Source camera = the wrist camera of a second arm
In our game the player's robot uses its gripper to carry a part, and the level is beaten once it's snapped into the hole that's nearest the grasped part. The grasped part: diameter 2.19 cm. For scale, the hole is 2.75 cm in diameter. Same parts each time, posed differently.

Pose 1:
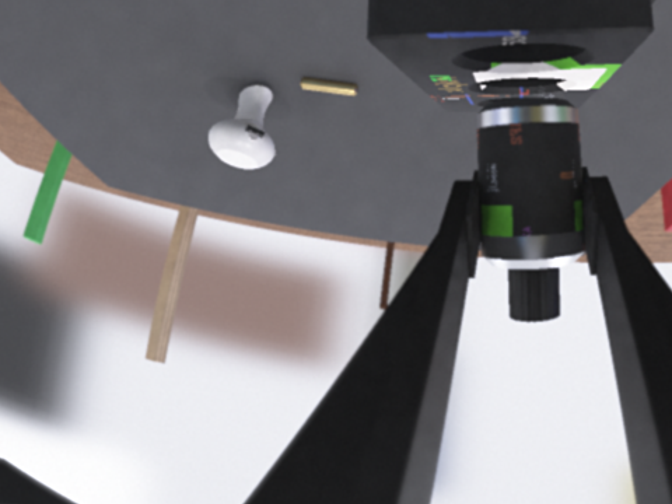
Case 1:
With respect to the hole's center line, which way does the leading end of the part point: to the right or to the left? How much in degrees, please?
1° left

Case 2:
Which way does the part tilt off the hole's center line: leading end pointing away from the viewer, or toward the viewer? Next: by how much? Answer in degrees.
1° away
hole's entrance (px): (523, 60)

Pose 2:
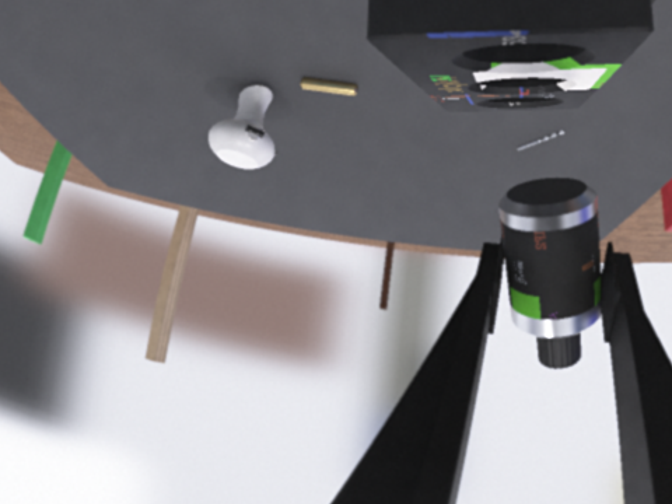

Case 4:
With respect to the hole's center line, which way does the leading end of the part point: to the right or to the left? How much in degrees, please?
4° left

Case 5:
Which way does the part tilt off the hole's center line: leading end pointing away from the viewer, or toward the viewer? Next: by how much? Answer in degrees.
17° toward

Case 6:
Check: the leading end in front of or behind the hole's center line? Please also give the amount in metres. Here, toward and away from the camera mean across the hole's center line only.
0.0049 m behind
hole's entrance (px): (523, 60)

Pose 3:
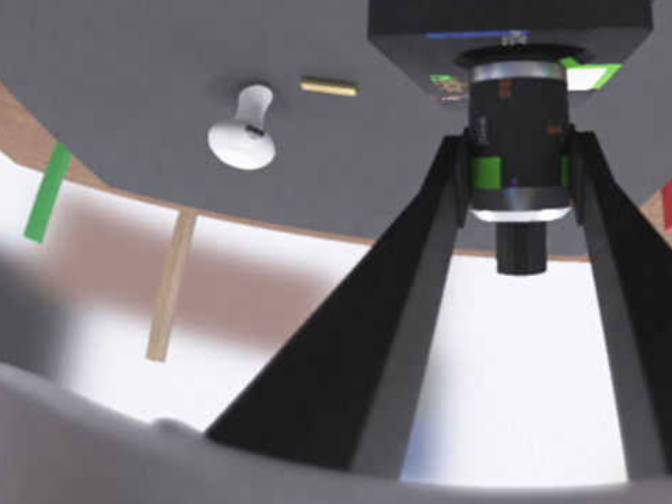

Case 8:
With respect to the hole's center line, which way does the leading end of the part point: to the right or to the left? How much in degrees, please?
0°

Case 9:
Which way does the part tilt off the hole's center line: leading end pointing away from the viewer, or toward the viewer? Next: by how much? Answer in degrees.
0°

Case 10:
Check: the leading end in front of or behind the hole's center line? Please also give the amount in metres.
0.0015 m behind
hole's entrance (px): (523, 60)

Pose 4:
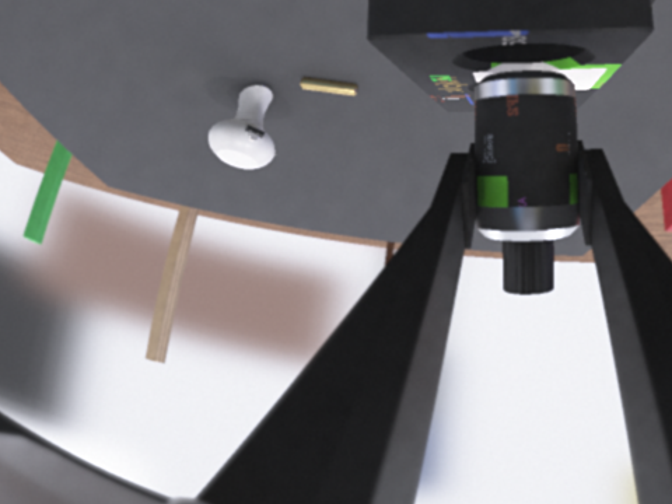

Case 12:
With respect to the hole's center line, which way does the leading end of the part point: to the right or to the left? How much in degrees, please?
0°

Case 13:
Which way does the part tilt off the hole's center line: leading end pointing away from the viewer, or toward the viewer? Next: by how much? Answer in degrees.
0°

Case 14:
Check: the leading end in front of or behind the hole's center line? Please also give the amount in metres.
0.0000 m
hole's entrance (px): (523, 60)

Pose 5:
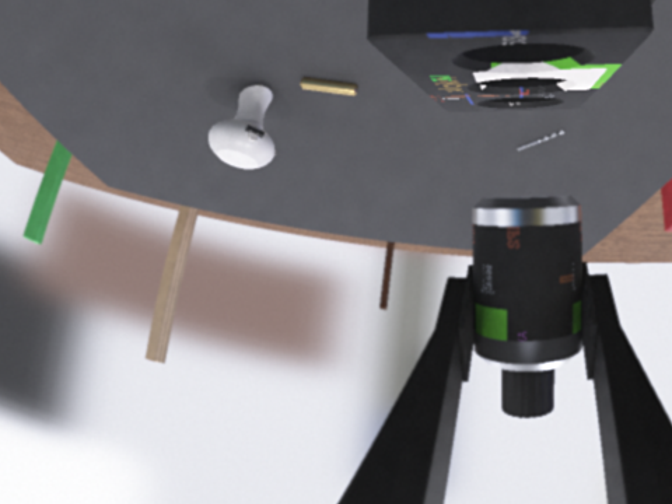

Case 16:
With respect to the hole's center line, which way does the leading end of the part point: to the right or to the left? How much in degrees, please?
0°

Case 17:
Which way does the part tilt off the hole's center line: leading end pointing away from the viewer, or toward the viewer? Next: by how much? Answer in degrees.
2° away

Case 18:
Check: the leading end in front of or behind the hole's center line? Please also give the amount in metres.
0.0054 m in front
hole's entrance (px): (523, 60)

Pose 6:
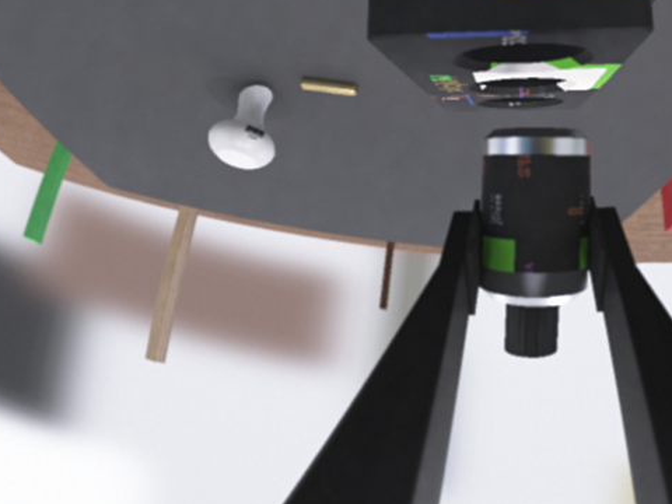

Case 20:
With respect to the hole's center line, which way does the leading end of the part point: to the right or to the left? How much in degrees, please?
2° right

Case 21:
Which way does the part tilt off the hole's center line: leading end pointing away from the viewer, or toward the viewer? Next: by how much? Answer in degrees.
0°

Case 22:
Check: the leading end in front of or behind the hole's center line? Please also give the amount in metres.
0.0054 m in front
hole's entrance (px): (523, 60)

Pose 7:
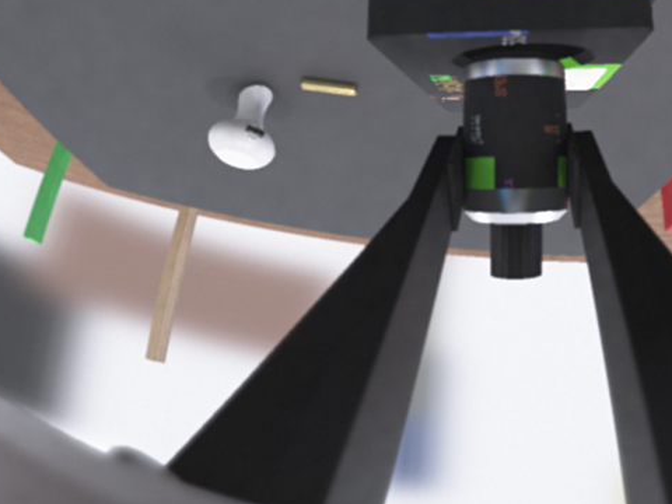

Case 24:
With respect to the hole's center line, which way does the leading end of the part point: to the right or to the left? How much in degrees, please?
1° right

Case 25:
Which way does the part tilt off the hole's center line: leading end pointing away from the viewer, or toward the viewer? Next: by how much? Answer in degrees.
0°

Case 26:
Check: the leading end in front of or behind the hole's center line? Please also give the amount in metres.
0.0017 m in front
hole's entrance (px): (523, 60)

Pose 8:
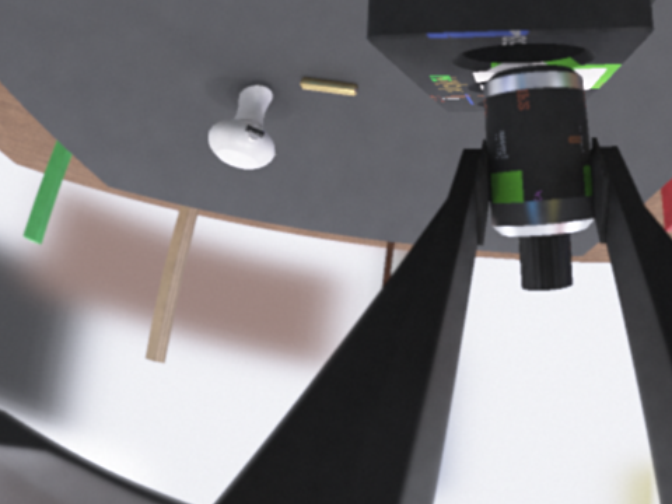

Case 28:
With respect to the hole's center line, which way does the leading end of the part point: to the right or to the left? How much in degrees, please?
3° left

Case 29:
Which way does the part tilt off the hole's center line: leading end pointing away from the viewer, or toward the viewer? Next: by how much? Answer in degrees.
2° away

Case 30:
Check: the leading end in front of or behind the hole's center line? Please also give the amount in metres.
0.0005 m behind
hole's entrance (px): (523, 60)
